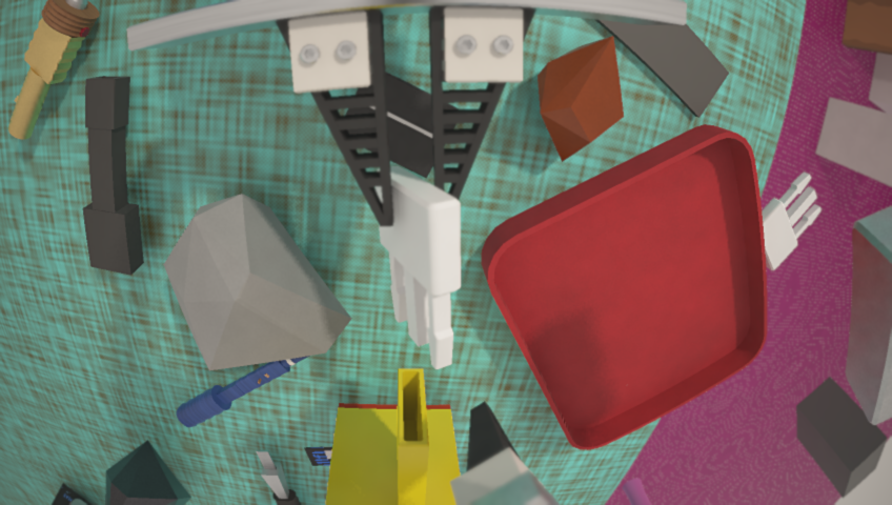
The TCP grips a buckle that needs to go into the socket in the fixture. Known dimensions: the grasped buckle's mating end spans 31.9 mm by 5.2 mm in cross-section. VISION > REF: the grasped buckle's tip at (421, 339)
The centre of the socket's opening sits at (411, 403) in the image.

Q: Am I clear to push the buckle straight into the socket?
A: No. Swing the buckle's rear end 5° right, pivoting on its tip. Twist it 24° clockwise, as seen from its rear end. Move the buckle 2.1 mm left and 4.1 mm toward the camera. Then slide it straight in.
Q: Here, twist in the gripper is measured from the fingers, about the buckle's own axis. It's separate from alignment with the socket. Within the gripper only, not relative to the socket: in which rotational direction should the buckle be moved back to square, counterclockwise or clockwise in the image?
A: Clockwise
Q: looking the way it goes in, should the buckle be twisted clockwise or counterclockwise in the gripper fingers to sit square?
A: clockwise
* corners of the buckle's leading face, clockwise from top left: (394, 317), (409, 313), (452, 363), (435, 370)
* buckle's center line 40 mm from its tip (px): (413, 213)
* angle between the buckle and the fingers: 0°
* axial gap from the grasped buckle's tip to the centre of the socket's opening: 23.1 mm
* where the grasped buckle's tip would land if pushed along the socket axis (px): (418, 395)
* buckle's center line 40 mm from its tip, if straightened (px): (428, 212)
